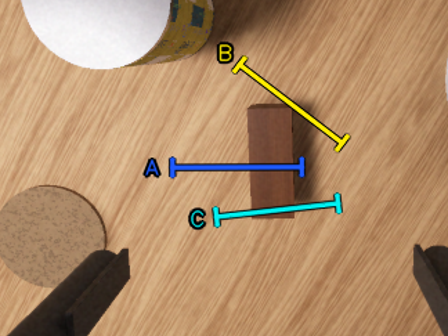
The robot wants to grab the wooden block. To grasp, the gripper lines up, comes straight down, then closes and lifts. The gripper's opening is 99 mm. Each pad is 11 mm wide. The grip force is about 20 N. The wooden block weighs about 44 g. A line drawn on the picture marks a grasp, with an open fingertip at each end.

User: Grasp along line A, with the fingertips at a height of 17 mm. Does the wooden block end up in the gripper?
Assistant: Yes
